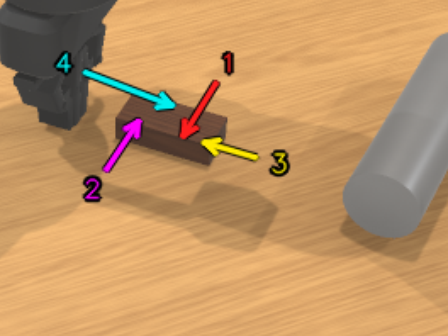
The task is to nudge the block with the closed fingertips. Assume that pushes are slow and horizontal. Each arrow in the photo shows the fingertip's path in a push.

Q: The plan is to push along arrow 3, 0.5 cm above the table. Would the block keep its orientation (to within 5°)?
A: Yes.
